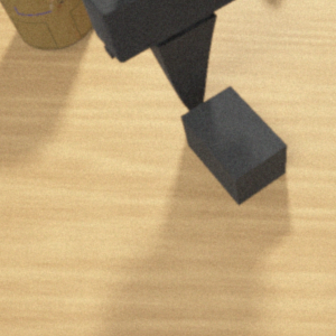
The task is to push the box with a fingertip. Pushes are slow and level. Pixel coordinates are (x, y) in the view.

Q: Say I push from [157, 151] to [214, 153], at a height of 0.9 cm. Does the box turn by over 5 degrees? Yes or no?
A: Yes
